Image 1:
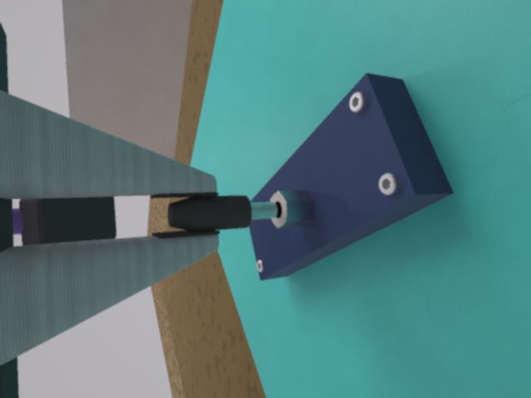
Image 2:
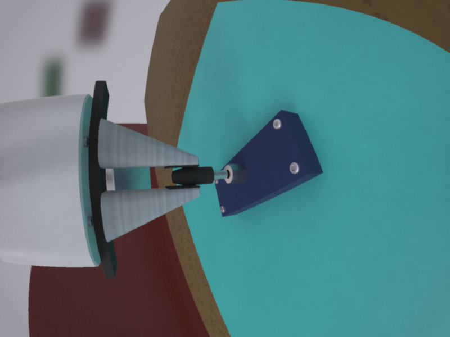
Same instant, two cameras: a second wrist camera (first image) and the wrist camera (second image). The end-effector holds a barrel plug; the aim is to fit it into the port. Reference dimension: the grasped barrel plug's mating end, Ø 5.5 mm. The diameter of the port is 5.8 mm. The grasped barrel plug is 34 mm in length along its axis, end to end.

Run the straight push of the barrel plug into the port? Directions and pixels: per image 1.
Yes. It's lined up and straight, so slide it straight in.
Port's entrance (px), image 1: (278, 209)
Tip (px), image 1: (275, 210)
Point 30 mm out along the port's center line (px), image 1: (188, 214)
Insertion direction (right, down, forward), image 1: [0.89, -0.03, 0.45]
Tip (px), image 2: (226, 174)
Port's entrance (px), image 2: (228, 174)
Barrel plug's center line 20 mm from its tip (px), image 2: (196, 175)
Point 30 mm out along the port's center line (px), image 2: (182, 176)
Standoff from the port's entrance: 1.0 mm
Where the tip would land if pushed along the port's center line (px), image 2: (228, 174)
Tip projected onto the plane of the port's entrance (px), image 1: (277, 209)
